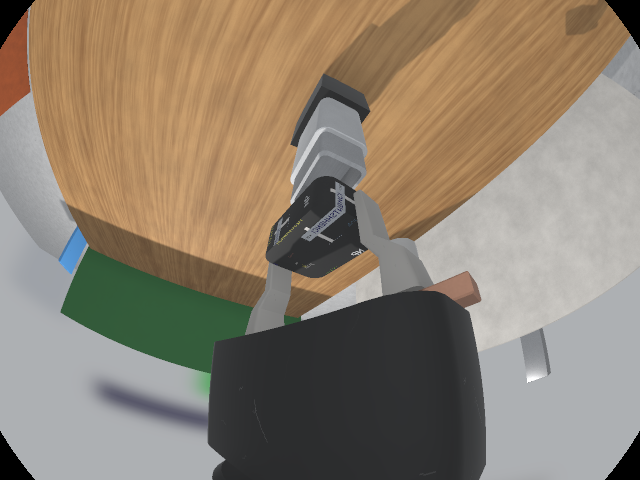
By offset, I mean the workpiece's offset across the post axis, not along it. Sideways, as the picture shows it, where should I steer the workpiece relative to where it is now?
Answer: Further right
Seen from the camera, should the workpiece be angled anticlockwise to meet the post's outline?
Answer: Yes
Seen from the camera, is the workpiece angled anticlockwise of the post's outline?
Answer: No
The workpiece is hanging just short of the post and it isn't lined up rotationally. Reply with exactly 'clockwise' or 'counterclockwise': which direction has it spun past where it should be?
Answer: clockwise
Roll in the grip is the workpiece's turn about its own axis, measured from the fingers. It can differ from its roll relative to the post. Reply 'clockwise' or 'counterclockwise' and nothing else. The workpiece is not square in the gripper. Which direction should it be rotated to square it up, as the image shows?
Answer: clockwise
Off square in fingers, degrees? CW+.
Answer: -7.9°
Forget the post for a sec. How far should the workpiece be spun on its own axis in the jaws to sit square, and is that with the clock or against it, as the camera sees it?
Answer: 7.9 degrees with the clock
